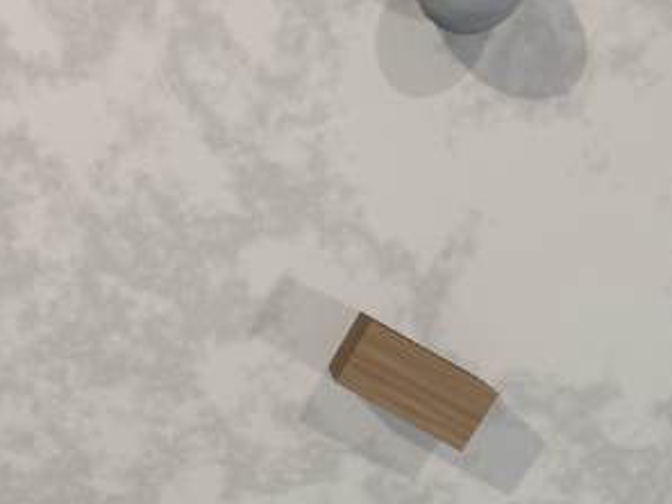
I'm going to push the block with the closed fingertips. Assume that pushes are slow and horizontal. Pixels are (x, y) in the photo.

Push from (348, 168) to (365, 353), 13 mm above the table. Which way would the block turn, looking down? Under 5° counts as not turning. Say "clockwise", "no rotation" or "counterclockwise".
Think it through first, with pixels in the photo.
In the photo, it goes mostly down.
The center of mass is at (409, 379).
The push's line passes left of the center of mass.
Pushing down, left of the center of mass, turns it counterclockwise.
Answer: counterclockwise
